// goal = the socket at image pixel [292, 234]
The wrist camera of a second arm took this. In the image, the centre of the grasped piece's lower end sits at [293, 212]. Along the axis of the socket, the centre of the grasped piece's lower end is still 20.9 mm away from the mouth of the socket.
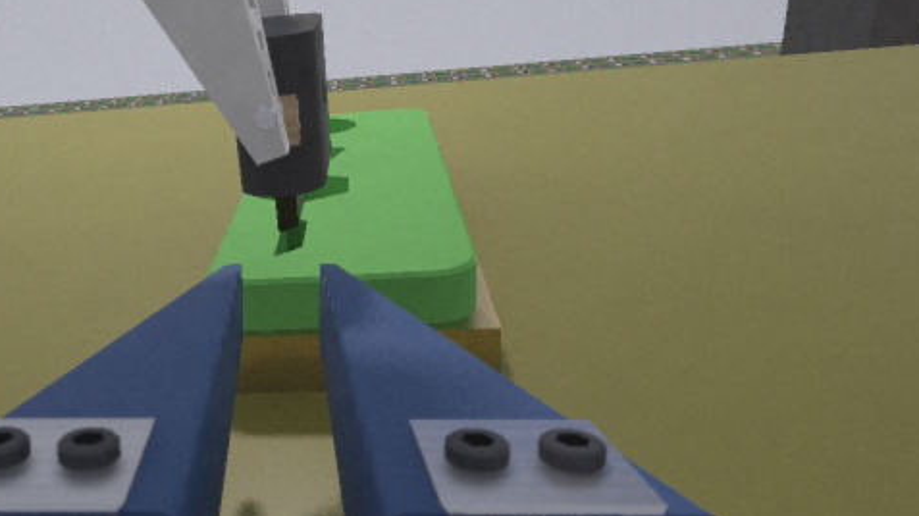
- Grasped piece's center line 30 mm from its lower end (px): [279, 62]
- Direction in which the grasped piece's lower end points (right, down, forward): [0.11, 0.92, 0.38]
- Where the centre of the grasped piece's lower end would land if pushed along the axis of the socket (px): [301, 305]
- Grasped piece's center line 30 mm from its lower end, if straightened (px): [279, 62]
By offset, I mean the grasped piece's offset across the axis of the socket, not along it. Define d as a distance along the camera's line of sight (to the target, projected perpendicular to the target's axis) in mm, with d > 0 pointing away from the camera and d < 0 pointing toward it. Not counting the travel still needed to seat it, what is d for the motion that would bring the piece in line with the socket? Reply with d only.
46.2
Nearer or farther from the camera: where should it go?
farther
